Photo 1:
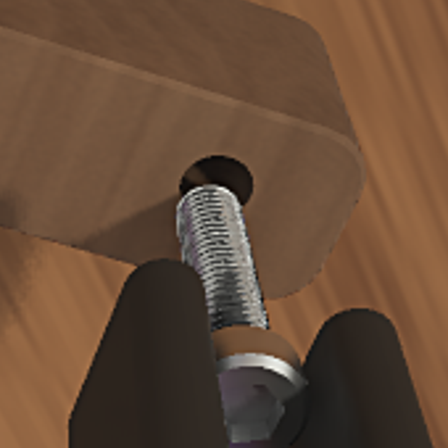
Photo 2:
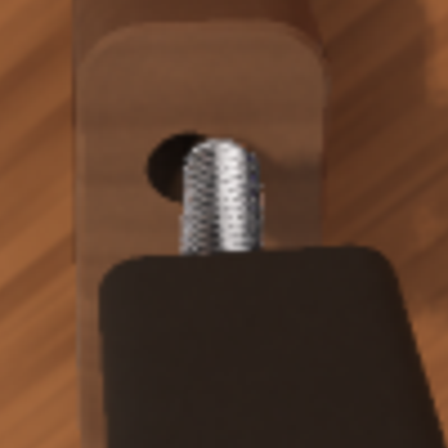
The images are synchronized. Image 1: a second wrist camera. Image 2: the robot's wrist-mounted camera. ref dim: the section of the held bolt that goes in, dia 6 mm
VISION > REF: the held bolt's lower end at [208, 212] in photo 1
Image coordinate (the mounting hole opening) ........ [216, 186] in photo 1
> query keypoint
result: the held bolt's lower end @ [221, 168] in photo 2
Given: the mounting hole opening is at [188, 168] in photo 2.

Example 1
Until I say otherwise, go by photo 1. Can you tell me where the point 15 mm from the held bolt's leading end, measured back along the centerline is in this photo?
[227, 307]
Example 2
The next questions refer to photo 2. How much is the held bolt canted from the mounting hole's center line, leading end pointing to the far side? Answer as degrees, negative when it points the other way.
-1.4
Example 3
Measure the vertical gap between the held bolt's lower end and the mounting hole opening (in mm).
0.4
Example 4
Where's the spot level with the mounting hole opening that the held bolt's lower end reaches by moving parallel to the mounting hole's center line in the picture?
[221, 165]
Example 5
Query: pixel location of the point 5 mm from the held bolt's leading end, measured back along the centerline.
[222, 209]
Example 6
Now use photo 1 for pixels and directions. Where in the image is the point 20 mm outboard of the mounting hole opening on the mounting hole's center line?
[243, 336]
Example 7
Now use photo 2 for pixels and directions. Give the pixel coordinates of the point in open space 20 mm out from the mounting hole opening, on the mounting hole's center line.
[213, 341]
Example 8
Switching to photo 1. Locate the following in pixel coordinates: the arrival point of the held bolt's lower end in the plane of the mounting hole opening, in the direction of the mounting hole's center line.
[208, 209]
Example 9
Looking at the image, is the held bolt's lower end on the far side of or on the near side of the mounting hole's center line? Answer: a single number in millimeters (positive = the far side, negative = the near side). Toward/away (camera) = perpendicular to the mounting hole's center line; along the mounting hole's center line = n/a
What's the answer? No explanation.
2.3
